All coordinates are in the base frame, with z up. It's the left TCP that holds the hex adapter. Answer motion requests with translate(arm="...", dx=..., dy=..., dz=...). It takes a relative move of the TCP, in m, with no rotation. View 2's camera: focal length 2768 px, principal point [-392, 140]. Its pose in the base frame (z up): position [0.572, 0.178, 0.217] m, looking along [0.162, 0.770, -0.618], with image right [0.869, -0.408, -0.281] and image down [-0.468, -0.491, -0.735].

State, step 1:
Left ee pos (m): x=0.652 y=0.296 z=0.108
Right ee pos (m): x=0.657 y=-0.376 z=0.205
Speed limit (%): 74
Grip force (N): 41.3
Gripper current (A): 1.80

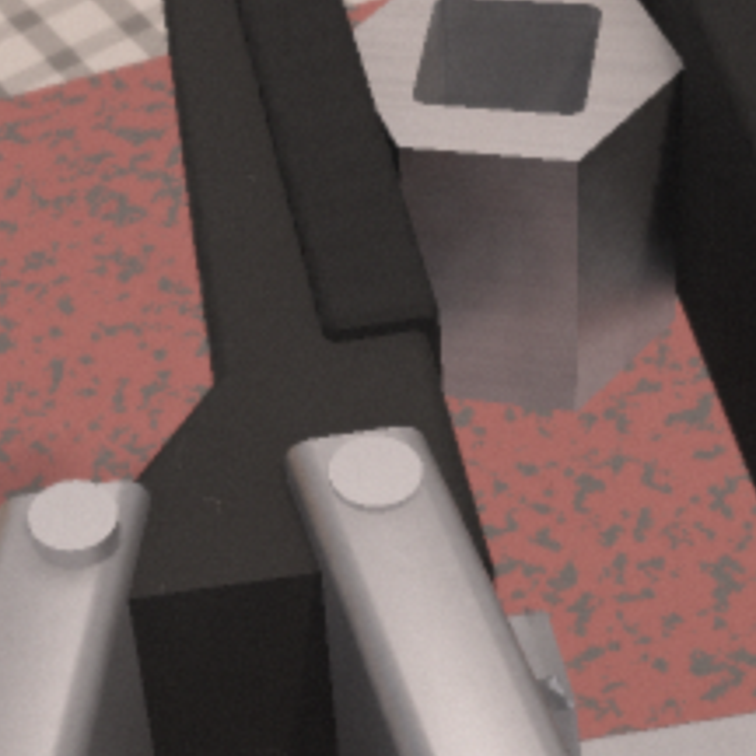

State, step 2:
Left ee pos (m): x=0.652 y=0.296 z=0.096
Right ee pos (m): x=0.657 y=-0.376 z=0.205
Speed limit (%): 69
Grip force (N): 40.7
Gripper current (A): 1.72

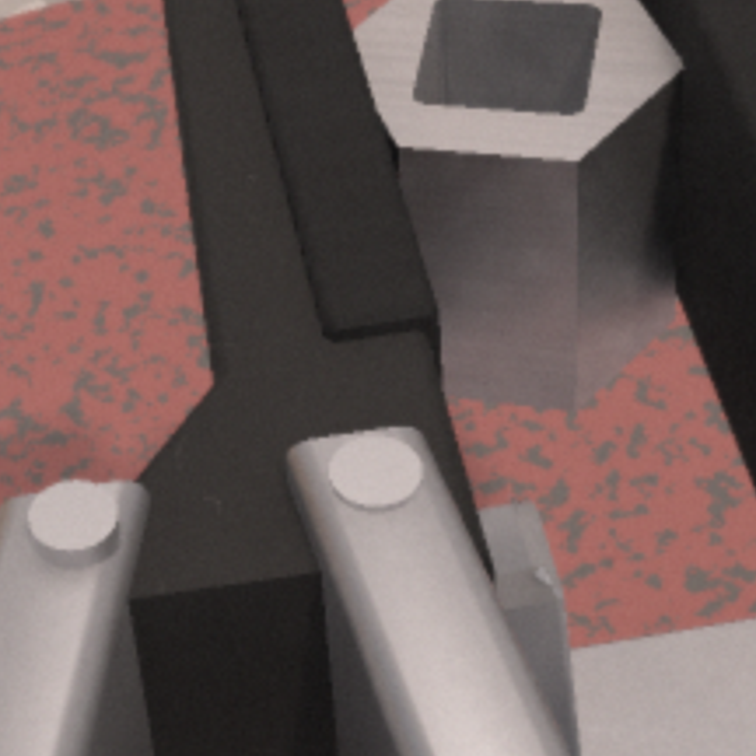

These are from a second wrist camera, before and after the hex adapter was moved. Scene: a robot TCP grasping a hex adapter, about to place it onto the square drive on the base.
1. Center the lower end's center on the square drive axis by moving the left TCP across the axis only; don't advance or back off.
translate(arm="left", dx=-0.003, dy=0.002, dz=0.000)

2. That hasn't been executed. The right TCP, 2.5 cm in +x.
translate(arm="right", dx=0.025, dy=0.000, dz=0.000)
